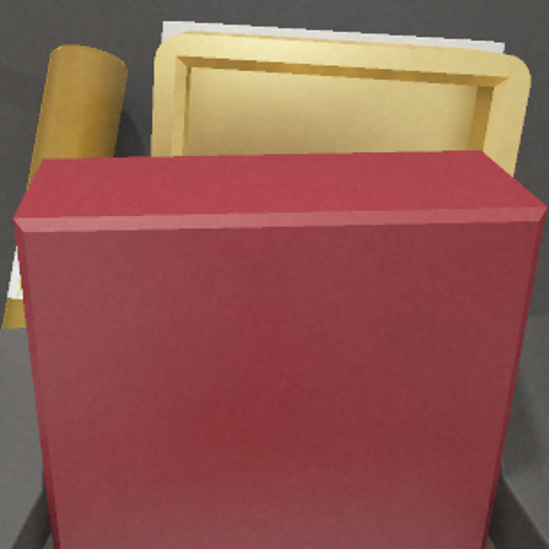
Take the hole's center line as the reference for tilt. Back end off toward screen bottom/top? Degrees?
Toward screen bottom, 6.7°

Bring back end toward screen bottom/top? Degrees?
Toward screen top, 6.7°

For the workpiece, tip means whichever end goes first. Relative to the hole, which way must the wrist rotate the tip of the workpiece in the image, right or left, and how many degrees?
Right, 4.7 degrees

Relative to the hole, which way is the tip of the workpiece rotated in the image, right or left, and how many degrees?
Left, 4.7 degrees

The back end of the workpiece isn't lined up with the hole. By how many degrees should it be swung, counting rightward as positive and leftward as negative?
-4.7°

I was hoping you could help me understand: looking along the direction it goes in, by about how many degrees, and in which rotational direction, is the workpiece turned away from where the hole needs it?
4.0° counterclockwise

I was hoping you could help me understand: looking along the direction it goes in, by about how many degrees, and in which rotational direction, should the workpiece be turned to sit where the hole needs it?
4.0° clockwise

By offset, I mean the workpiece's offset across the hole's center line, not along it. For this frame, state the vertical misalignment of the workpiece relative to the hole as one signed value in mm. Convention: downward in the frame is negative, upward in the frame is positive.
-4.2 mm

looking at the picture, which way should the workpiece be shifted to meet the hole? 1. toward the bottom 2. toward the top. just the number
2

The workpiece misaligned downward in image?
Yes

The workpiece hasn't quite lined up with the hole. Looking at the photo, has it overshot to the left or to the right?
It has overshot to the left.

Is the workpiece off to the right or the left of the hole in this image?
The left
